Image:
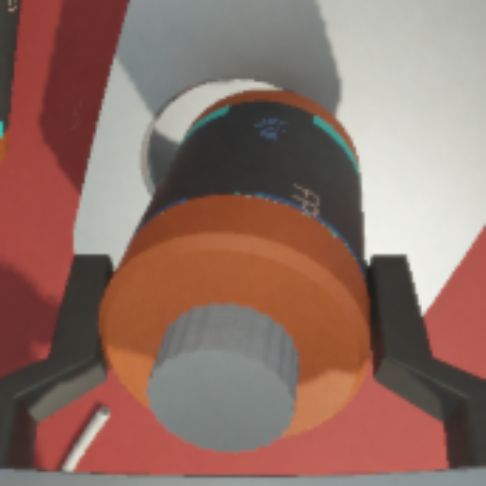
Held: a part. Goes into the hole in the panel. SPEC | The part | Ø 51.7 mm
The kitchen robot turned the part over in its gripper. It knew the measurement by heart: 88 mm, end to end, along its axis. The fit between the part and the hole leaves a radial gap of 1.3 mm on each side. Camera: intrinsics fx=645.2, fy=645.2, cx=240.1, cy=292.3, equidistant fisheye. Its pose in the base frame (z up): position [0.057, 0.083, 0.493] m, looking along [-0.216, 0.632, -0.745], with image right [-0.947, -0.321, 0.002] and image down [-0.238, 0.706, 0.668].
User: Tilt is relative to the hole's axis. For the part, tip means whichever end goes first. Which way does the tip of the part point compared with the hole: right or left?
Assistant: Right
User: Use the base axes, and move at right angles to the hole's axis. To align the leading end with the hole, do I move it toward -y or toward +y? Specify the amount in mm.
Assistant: +y, 6.9 mm
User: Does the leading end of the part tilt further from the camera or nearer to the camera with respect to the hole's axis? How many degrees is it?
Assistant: Further, 5°
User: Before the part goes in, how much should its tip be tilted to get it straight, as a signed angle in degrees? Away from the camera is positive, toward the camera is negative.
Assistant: -5°
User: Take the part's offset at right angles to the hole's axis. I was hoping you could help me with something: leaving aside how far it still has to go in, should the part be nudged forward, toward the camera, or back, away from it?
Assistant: back
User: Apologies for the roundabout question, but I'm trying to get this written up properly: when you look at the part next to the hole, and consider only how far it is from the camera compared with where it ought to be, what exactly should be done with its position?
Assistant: Move it farther from the camera
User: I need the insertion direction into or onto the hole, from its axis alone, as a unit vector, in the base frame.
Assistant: [0.00, 0.00, -1.00]
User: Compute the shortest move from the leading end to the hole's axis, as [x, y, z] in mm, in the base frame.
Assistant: [7.3, 6.9, 0.0]
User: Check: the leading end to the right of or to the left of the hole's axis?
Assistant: Right
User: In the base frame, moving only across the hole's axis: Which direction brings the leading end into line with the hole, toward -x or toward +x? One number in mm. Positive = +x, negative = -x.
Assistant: +7.3
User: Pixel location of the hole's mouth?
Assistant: x=236, y=165
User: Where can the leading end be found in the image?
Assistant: x=268, y=172
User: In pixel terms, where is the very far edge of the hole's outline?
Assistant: x=239, y=236
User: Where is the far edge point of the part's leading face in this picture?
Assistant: x=268, y=243
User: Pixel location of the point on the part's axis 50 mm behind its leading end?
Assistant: x=247, y=275
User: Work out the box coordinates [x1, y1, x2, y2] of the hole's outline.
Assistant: [147, 82, 326, 236]
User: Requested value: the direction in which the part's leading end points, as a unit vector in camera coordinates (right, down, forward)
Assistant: [0.13, -0.60, 0.79]
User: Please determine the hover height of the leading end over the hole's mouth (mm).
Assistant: 11.4 mm
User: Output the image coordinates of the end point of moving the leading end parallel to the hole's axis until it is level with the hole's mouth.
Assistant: x=267, y=153
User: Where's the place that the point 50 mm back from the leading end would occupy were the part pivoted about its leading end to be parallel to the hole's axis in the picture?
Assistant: x=276, y=291
